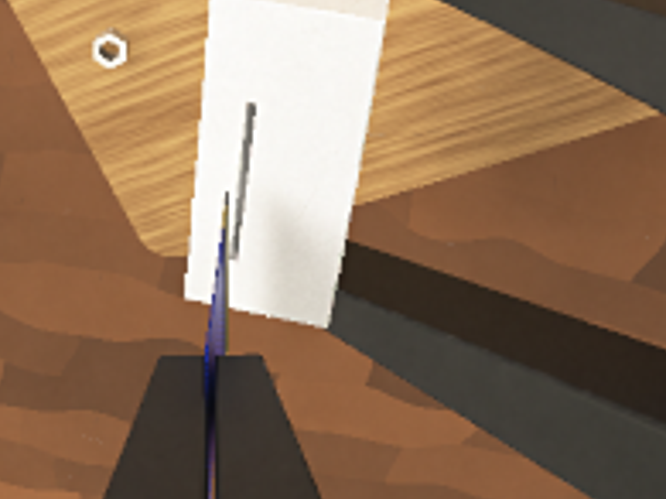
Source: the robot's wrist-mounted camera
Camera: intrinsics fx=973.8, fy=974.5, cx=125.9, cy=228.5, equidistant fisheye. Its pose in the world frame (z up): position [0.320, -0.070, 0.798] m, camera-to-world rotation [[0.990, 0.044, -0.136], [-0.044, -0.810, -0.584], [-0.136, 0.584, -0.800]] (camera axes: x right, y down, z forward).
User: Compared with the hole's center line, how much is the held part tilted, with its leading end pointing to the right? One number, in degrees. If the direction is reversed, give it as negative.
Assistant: -8

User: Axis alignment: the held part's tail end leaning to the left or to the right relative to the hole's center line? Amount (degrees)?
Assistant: Right, 8°

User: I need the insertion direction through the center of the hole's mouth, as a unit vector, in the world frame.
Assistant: [0.15, -0.04, -0.99]

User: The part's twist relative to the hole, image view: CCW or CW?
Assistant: CCW

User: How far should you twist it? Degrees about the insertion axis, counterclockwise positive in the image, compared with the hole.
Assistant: -6

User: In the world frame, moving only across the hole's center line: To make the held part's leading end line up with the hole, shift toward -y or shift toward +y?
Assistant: +y

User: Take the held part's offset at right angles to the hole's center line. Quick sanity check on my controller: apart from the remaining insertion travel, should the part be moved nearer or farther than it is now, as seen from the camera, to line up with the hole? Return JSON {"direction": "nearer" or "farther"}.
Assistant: {"direction": "nearer"}

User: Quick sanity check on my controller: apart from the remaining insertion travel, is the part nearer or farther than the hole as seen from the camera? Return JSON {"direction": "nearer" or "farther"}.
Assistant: {"direction": "farther"}

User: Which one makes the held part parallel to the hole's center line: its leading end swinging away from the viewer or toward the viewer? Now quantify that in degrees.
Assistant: Toward, 2°

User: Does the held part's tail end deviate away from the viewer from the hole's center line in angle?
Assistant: No

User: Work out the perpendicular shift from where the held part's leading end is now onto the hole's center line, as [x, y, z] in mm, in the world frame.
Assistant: [0.4, 10.5, -0.3]
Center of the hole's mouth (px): (241, 187)
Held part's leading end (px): (227, 269)
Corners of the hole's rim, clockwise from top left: (247, 103), (256, 105), (236, 262), (228, 261)
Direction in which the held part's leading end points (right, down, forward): [0.15, -0.55, 0.82]
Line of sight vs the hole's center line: 33°
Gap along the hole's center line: 8.3 mm
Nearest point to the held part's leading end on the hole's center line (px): (231, 214)
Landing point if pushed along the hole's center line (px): (237, 240)
